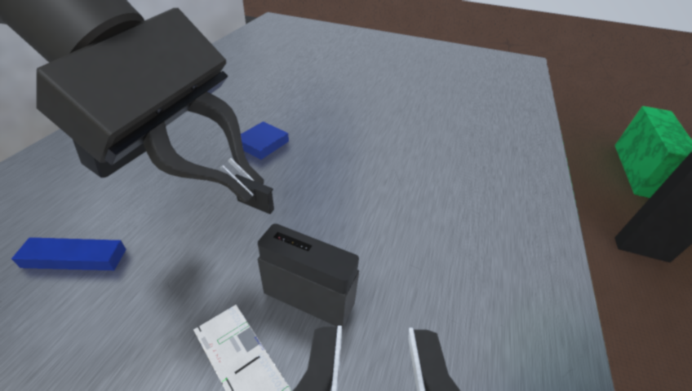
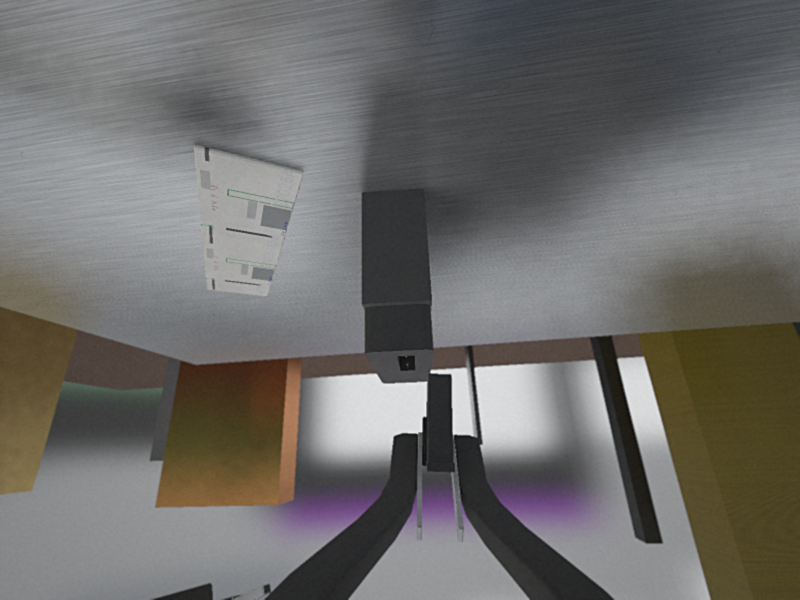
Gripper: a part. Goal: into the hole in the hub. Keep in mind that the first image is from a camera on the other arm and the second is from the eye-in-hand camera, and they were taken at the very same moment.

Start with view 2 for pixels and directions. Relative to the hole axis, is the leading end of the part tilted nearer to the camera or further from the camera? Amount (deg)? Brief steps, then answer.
If it were straight, the part would be seen about 81° from end-on
It's seen about 83° from end-on
Its back end leans 83 - 81 = 2° further from the camera, so its leading end points nearer to the camera
Final answer: 2 degrees nearer

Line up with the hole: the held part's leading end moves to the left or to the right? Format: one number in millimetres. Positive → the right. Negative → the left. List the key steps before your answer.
Leading end at (437, 379), hole at (406, 363)
Gap along the axis ≈ 13.8 mm
Pushed straight in, it lands at (434, 338)
Its miss has a component of 28.5 px to the right
Scale that way ≈ 2.6 px/mm
Offset = 28.5 / 2.6 = 11.0 mm
Final answer: -11.0

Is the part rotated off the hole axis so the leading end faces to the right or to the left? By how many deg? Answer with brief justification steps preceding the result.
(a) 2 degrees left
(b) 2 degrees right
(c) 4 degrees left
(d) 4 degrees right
Leading end at (437, 379)
20 mm back along its center line: (437, 446)
If it were straight, that would be at (442, 446)
The difference has a component of 4.5 px to the left
At about 3.31 px/mm, that's 4.5 / 3.31 = 1.4 mm
Its back end leans asin(1.4 / 20) = 4° that way, so its leading end points to the right
Final answer: d

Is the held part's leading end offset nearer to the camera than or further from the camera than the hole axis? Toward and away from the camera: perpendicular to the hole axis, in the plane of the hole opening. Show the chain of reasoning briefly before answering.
View 2: leading end at (437, 379), hole at (406, 363)
View 1: leading end at (255, 205), hole at (292, 241)
Let g be the gap along the axis, d the offset away from view 2's camera, and s the offset to the right in view 2
s ≈ 11.0 mm
In view 2 it looks 5.5 mm out along the axis: 0.98 g + 0.2 d - 0.01 s = 5.5
In view 1 it looks -28.0 mm across the axis (right is positive): 0.84 d + 0.54 s = -28.0
Solving: g = 14.0 mm, d = -40.4 mm
Final answer: Nearer
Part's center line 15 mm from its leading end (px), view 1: (253, 192)
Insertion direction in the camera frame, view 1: [-0.05, 0.72, 0.69]
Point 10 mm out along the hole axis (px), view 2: (408, 387)
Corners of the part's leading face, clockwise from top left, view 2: (428, 372), (452, 373), (444, 385), (426, 384)
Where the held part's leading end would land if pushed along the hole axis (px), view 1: (257, 216)
